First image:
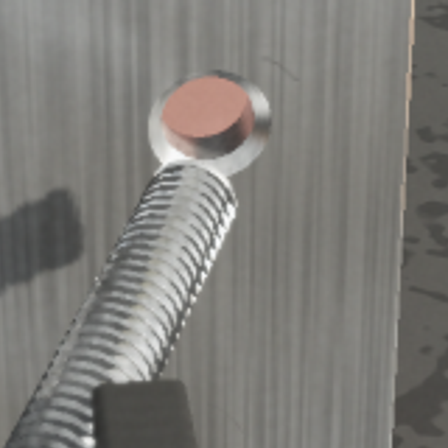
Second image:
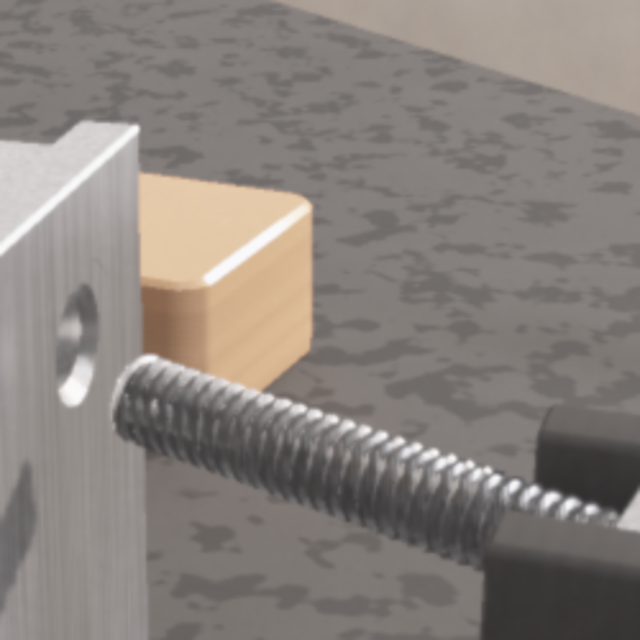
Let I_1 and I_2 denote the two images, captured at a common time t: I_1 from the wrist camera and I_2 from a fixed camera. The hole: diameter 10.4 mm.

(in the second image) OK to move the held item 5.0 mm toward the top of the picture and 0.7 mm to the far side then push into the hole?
No. Swing the held item's back end 9.7° toward the top of the picture and 19.4° to the far side, pivoting on its leading end. Then make that move, and slide it straight in.
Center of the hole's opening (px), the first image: (209, 125)
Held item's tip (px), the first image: (193, 196)
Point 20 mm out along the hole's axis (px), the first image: (234, 218)
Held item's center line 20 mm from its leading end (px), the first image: (142, 297)
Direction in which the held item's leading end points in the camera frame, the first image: [0.33, -0.47, 0.82]
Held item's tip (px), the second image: (137, 397)
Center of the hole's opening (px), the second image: (77, 344)
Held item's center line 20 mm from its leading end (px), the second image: (288, 450)
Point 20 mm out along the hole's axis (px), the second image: (255, 364)
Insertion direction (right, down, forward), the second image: [-0.90, -0.10, 0.43]
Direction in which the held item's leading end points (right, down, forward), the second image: [-0.68, -0.23, 0.70]
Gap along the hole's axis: 7.8 mm
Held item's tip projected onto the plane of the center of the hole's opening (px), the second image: (70, 389)
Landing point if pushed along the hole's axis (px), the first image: (184, 161)
